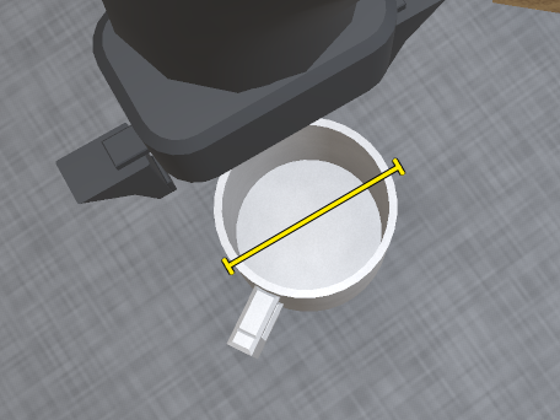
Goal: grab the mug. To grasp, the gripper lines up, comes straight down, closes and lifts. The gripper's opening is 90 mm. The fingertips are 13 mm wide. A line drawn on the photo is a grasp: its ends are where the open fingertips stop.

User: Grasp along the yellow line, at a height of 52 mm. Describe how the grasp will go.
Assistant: It's held firmly, and lifts cleanly.
